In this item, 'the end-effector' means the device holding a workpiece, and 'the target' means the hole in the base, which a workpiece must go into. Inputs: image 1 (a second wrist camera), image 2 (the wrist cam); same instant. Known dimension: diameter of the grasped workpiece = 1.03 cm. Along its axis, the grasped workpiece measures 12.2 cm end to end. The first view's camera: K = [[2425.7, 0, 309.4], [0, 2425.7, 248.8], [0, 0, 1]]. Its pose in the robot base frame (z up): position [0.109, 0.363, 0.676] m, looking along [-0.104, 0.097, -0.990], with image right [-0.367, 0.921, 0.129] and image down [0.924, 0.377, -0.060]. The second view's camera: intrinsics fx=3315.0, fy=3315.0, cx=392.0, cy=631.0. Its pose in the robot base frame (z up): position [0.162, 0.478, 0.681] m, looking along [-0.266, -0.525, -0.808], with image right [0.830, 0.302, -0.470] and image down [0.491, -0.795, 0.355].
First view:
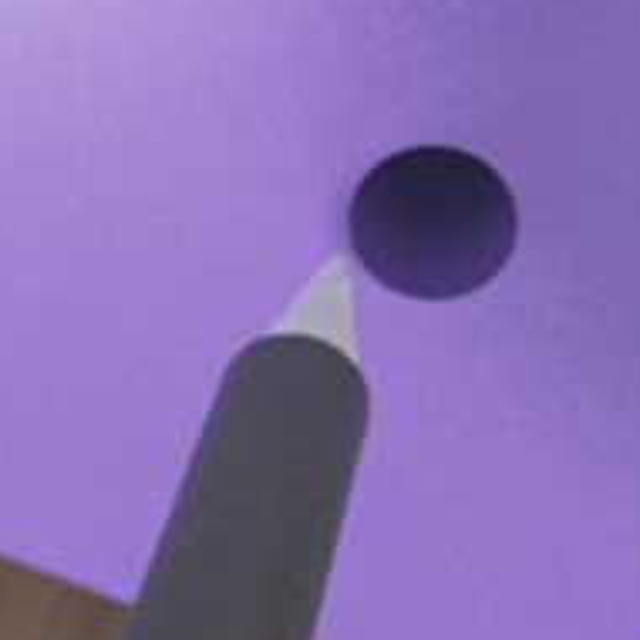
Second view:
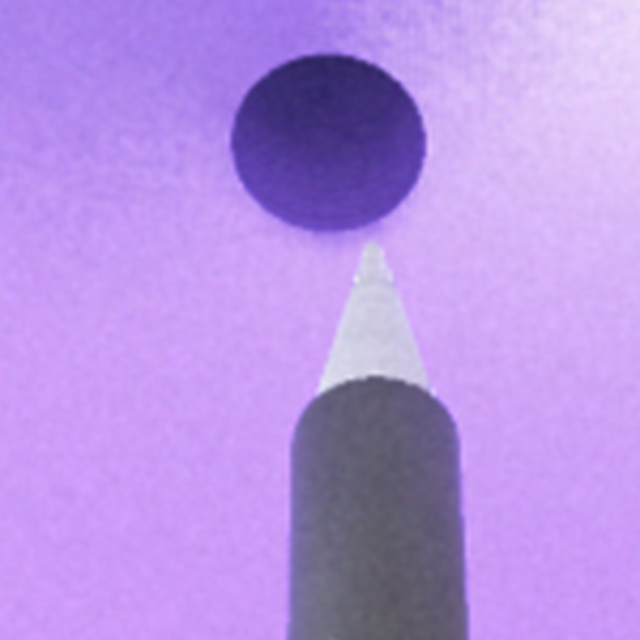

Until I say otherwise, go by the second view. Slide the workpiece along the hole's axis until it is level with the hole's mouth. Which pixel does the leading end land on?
(373, 235)
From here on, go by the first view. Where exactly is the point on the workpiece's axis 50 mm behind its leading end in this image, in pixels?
(223, 622)
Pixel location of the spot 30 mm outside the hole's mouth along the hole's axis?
(422, 409)
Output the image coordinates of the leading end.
(340, 259)
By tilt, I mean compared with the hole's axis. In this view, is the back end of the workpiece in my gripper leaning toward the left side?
Yes
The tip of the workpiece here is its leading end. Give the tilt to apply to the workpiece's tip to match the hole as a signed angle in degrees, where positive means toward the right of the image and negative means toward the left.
-4°
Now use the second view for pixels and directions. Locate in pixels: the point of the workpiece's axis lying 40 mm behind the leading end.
(377, 616)
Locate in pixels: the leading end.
(373, 248)
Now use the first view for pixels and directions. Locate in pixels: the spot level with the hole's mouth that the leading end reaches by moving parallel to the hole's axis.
(341, 249)
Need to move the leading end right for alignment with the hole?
yes
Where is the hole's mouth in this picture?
(432, 224)
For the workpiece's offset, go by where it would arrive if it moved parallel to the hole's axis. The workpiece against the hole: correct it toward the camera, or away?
toward the camera
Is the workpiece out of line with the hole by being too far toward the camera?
No
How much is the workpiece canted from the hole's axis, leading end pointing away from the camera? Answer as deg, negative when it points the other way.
-1
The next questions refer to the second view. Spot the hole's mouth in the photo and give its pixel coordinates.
(328, 144)
